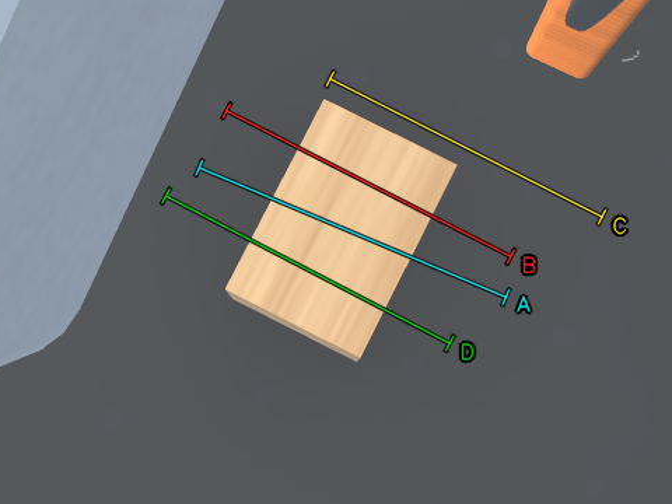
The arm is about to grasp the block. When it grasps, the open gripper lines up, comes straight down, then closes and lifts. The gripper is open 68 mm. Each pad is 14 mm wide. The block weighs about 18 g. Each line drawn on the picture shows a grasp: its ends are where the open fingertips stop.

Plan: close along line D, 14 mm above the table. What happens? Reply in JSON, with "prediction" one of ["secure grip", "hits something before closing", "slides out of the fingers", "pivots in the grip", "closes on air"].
{"prediction": "secure grip"}
